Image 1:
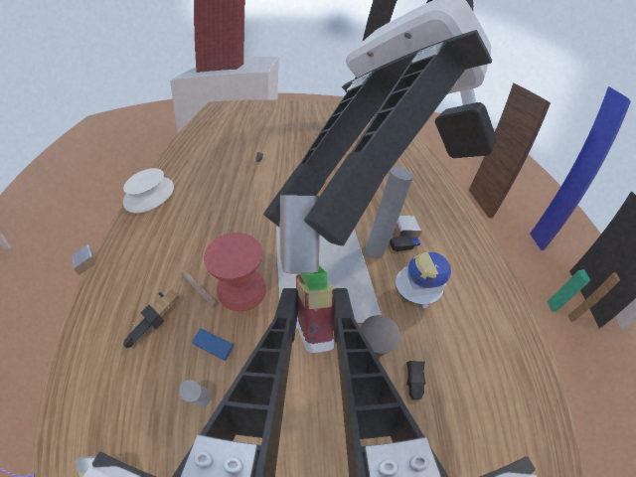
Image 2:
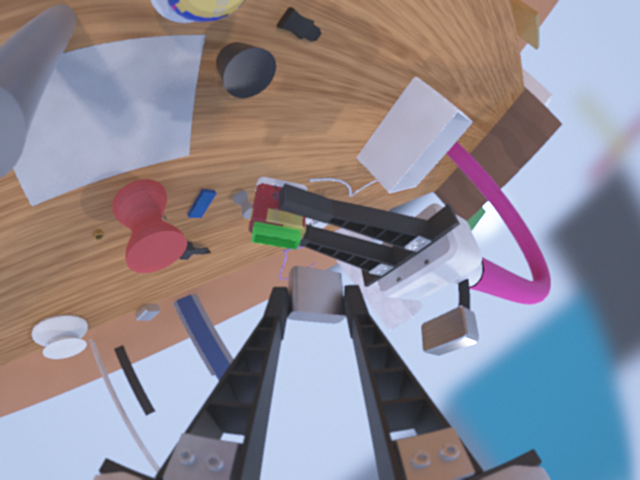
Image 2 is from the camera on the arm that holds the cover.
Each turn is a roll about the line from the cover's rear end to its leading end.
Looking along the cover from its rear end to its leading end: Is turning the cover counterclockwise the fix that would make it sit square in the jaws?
yes

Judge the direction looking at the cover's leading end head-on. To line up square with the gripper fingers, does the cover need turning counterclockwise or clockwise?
clockwise

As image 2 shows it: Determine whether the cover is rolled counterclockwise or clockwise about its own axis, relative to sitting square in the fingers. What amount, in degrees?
21° clockwise
